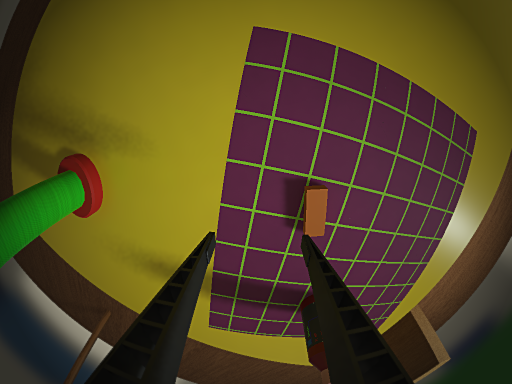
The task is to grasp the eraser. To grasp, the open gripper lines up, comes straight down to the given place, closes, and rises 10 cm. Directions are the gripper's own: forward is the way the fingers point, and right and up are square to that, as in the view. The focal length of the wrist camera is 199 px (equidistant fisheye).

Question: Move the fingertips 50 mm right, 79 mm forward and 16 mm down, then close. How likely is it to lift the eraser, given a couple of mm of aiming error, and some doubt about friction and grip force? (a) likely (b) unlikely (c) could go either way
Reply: a

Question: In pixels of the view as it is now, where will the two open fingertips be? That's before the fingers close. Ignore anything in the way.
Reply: (279, 211) and (330, 211)

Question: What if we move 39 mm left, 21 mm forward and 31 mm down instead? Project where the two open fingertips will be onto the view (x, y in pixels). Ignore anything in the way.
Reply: (179, 251) and (245, 256)

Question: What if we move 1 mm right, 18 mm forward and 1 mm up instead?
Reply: (221, 224) and (299, 226)

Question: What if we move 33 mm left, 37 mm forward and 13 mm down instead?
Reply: (189, 225) and (253, 228)

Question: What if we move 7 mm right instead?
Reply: (225, 238) and (311, 240)

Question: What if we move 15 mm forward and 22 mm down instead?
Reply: (221, 251) and (294, 253)

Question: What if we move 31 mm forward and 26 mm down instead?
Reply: (225, 243) and (291, 245)

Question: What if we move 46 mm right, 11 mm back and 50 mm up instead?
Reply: (293, 169) and (386, 175)

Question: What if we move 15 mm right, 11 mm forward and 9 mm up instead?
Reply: (239, 219) and (321, 221)
